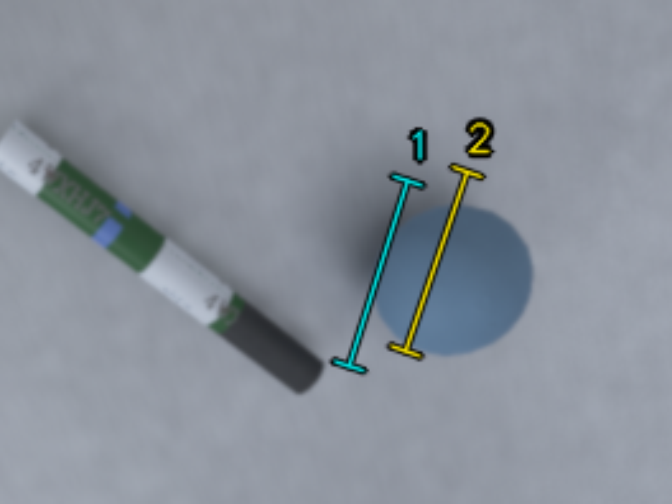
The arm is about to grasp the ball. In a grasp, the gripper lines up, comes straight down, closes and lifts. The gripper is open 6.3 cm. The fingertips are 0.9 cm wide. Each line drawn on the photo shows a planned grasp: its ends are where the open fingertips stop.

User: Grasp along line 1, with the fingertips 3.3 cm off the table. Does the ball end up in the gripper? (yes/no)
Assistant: no
